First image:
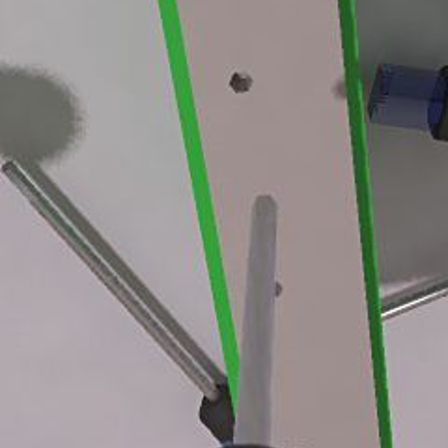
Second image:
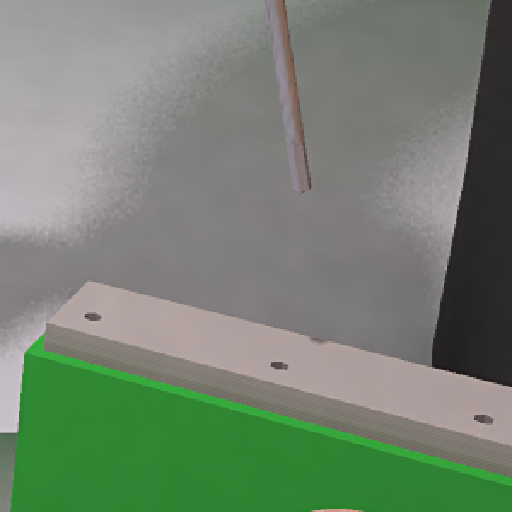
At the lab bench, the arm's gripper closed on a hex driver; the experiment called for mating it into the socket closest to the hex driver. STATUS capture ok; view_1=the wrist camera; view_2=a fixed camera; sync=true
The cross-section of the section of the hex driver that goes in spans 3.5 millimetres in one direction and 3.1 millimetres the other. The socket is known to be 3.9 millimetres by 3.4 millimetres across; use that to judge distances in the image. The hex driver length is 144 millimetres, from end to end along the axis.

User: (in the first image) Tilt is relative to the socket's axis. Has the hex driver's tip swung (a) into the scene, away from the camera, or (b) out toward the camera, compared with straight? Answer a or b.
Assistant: a
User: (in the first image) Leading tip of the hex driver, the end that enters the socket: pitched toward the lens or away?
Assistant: Away
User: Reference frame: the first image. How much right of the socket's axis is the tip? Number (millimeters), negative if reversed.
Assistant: +0.5
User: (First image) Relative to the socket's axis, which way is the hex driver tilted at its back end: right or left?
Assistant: left
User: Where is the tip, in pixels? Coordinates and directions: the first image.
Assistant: [264, 205]
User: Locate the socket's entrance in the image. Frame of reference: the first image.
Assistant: [241, 82]
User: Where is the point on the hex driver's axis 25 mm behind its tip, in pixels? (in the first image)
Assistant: [261, 268]
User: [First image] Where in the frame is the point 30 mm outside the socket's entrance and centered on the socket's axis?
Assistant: [257, 185]
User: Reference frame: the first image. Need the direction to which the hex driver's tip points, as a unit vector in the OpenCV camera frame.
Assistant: [0.00, -0.48, 0.88]
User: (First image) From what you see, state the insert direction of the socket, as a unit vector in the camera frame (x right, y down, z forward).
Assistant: [-0.11, -0.69, 0.72]
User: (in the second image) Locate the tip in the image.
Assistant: [302, 190]
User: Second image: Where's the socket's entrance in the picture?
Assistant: [279, 365]
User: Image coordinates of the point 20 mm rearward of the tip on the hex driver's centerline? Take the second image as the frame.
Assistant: [287, 90]
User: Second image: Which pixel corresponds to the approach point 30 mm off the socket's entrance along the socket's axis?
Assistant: [301, 227]
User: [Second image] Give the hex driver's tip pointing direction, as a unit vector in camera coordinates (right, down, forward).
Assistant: [0.21, 0.91, 0.35]
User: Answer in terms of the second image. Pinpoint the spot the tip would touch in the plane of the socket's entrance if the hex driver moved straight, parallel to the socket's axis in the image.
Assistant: [274, 363]
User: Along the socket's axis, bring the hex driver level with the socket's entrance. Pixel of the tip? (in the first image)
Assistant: [243, 75]
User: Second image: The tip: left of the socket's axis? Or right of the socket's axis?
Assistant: left
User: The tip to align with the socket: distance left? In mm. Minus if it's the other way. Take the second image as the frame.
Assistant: -1.0
